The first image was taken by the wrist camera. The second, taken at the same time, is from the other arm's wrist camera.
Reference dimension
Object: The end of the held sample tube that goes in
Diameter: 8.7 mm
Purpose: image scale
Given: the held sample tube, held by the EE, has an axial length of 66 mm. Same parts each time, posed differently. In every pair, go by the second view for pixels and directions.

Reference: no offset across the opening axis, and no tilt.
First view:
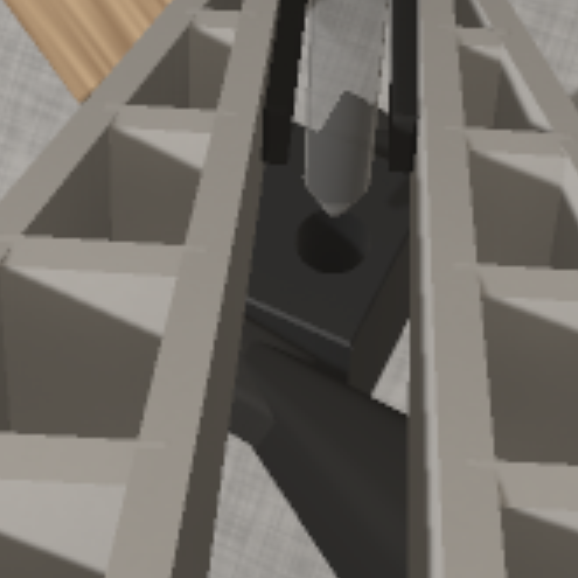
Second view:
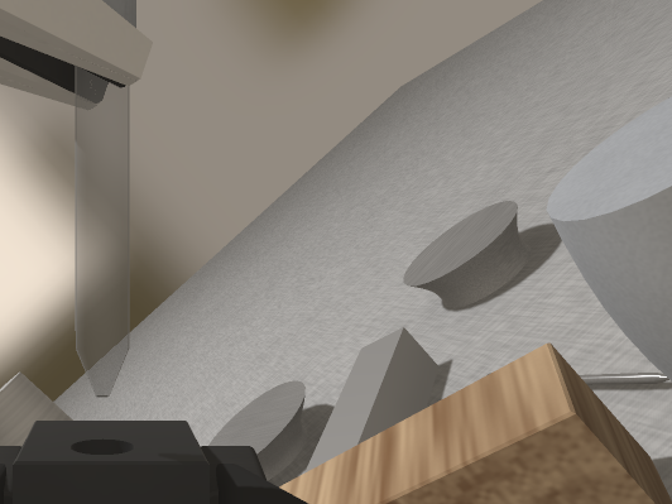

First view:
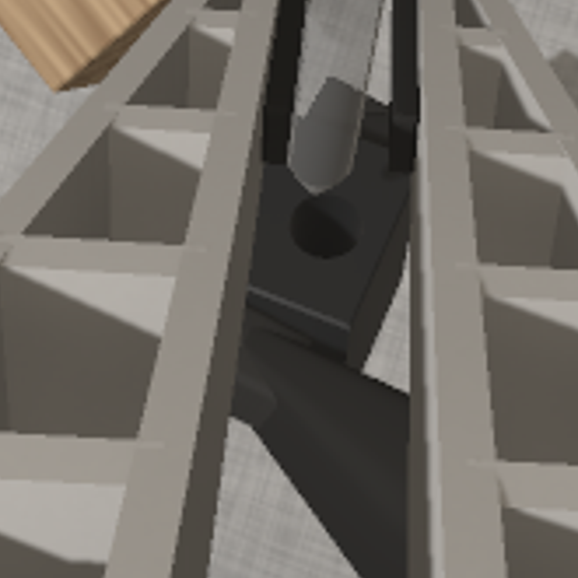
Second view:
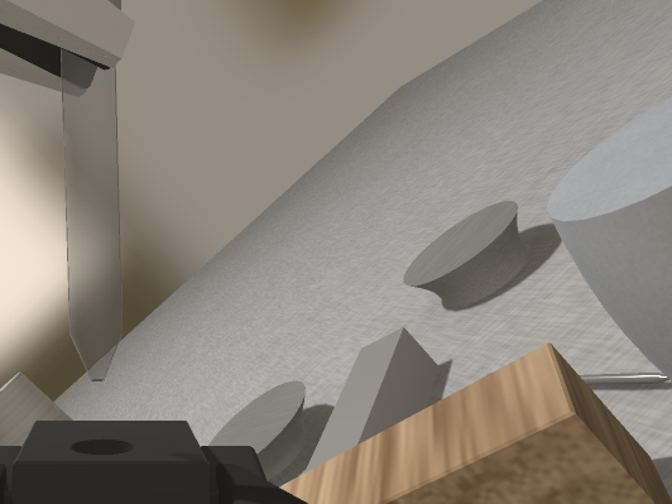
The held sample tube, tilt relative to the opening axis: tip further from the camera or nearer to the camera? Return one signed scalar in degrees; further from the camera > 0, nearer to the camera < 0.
2.6
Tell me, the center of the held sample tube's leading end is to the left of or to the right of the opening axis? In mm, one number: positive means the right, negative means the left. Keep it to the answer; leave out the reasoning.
-1
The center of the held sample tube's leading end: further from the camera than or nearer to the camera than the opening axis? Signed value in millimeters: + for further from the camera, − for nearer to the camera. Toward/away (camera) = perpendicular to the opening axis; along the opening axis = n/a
2
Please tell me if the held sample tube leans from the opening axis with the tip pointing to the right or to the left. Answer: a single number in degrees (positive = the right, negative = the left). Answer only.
1.6
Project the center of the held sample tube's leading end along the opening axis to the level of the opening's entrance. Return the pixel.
(97, 444)

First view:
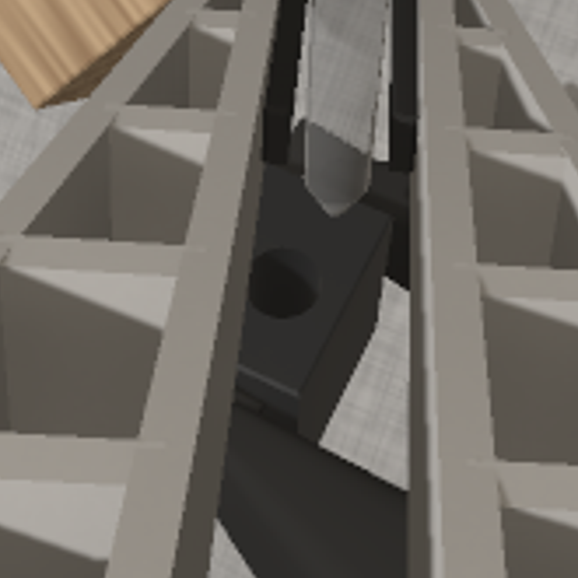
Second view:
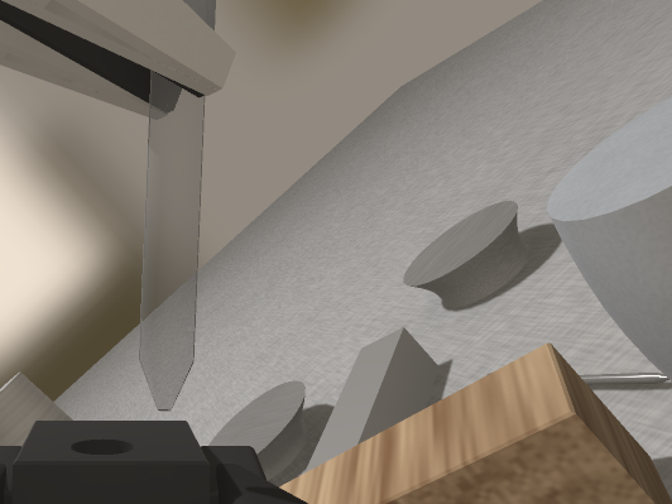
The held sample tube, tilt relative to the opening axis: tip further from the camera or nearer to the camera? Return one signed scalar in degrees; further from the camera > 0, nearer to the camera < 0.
-1.6
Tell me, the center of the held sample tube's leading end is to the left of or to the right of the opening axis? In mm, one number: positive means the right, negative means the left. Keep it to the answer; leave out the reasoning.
10
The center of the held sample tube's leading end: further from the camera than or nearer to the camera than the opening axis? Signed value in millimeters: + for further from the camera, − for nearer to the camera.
-2
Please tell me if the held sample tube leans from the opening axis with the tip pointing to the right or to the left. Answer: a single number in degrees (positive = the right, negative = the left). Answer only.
-2.4
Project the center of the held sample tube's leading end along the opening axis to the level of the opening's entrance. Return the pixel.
(164, 450)

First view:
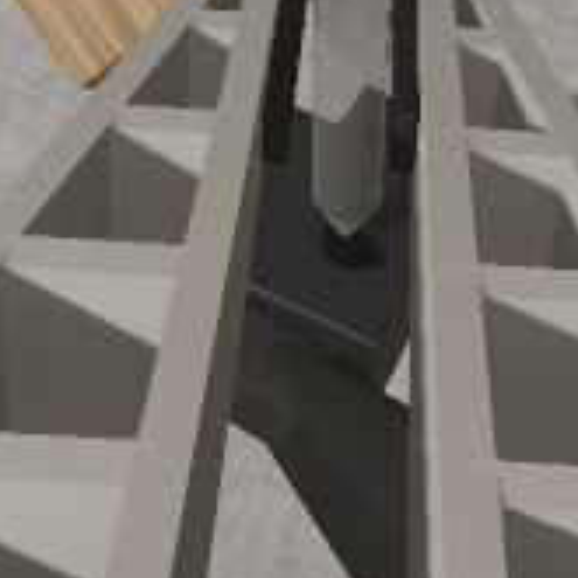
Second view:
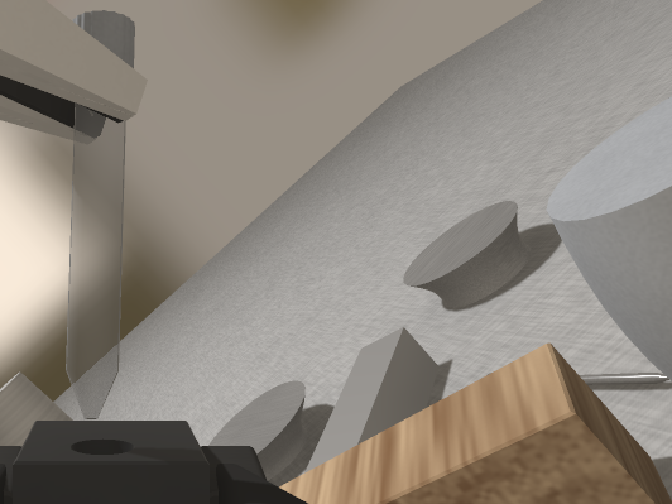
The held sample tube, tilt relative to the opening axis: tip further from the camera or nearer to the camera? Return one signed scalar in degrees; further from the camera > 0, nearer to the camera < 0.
-5.8
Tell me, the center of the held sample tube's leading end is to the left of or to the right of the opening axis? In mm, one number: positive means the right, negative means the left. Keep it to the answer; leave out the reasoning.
-2
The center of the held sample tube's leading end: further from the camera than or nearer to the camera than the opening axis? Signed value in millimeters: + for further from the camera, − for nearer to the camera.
1
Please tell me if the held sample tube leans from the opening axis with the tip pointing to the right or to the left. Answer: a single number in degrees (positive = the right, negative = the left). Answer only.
-1.8
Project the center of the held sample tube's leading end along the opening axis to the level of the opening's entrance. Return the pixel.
(90, 445)

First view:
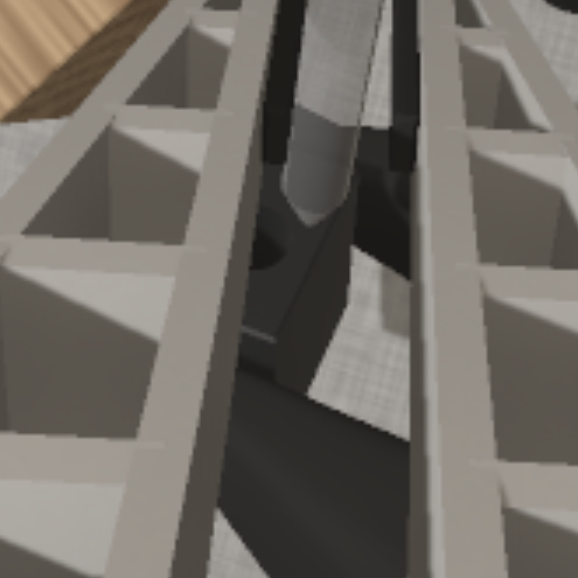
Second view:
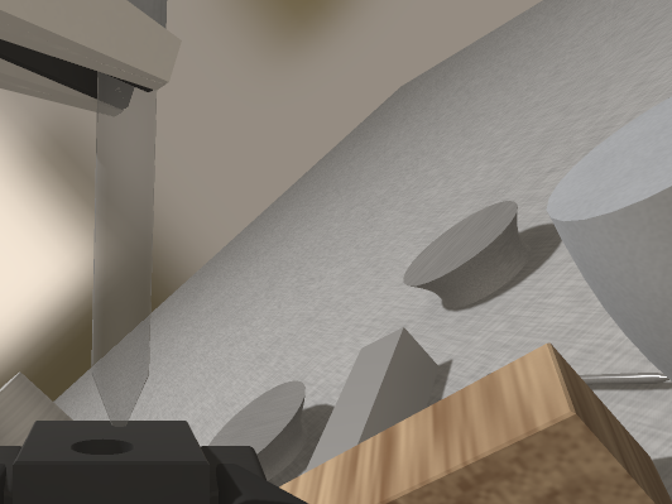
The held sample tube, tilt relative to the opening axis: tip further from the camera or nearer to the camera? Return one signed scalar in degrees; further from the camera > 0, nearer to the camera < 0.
3.4
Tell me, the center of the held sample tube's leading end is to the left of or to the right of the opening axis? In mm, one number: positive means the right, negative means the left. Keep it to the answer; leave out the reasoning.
3
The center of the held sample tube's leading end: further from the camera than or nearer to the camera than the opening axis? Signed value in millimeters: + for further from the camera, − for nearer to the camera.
-7
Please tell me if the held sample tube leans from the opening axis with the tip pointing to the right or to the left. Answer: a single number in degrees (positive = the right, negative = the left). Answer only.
-1.3
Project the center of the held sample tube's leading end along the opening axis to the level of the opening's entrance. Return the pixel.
(118, 458)

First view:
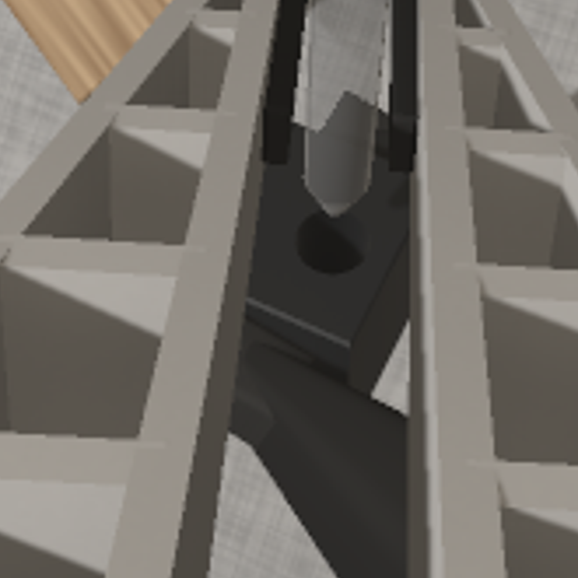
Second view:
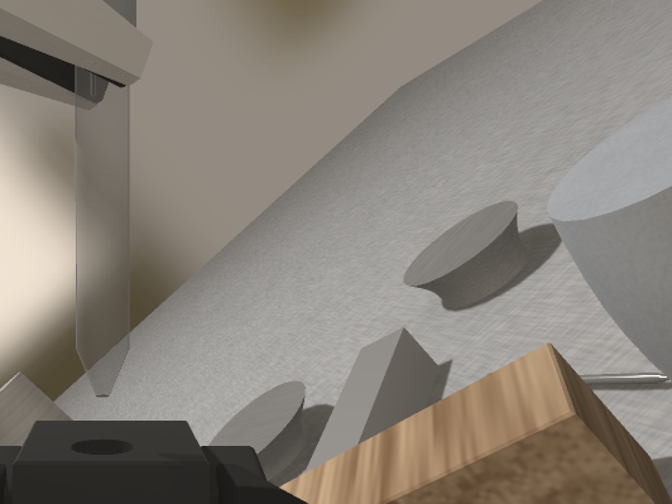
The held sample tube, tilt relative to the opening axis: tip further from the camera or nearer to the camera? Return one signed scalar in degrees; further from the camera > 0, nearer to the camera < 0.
0.0
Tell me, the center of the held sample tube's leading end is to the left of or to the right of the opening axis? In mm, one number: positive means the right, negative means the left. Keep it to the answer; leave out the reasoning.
0
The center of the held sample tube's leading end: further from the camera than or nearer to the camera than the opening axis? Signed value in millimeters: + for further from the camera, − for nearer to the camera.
0
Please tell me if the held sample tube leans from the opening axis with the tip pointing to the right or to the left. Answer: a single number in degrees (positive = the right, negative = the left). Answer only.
0.0
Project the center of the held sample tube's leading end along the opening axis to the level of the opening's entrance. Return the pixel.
(102, 446)
